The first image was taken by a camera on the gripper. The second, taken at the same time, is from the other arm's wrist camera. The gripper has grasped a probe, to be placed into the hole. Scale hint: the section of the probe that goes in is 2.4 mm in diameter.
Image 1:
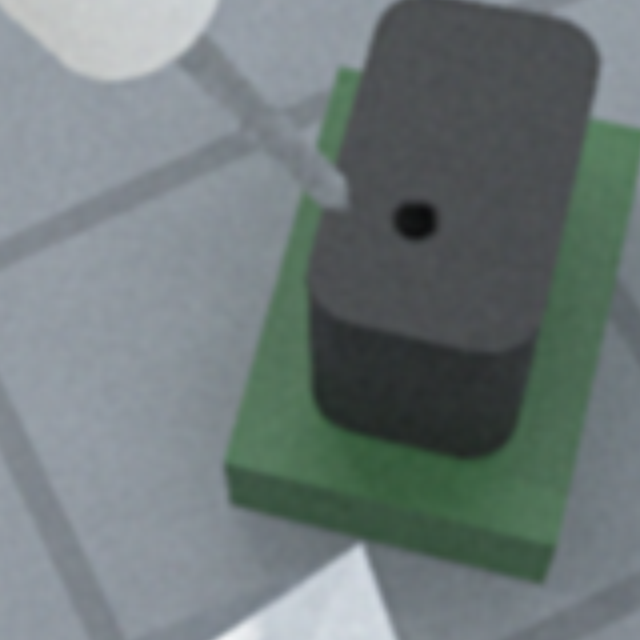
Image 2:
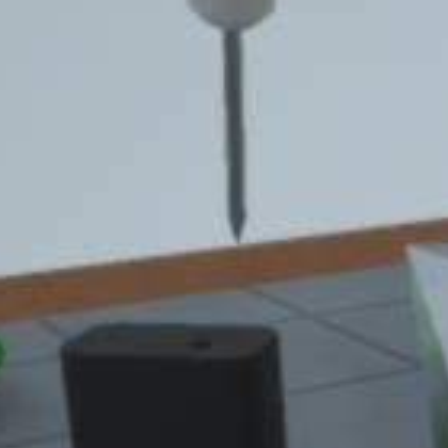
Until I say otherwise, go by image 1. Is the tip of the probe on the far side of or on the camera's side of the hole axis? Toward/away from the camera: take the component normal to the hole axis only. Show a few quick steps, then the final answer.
Image 1: tip at [347, 208], hole at [416, 219]
Image 2: tip at [237, 242], hole at [201, 343]
Let g be the gap along the axis, d the offset away from image 1's camera, and s the offset to the right in image 1
s ≈ -4.9 mm
In image 1 it looks 0.4 mm out along the axis: 0.44 g + 0.9 d + 0.03 s = 0.4
In image 2 it looks 13.6 mm out along the axis: 0.97 g + 0.04 d + 0.25 s = 13.6
Solving: g = 15.6 mm, d = -7.0 mm
So: camera's side
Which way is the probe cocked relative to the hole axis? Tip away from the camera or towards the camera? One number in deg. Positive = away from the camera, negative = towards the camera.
+6
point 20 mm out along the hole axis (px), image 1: [427, 87]
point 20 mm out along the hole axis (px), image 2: [188, 205]
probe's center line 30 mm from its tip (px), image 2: [232, 35]
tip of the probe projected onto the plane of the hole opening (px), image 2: [246, 351]
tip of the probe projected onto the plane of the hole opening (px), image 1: [346, 301]
